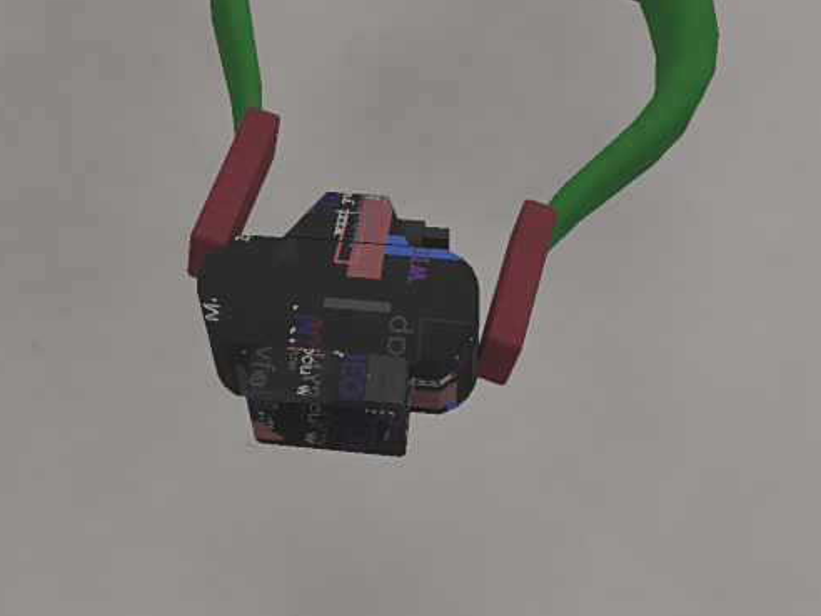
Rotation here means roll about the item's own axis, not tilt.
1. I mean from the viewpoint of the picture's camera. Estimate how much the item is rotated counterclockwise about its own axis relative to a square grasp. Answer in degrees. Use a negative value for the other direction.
11
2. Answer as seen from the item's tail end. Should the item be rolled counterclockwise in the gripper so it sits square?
yes
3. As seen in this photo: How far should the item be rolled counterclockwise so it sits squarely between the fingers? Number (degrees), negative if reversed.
-11
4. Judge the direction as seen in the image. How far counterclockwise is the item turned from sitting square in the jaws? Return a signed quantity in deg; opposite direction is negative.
11
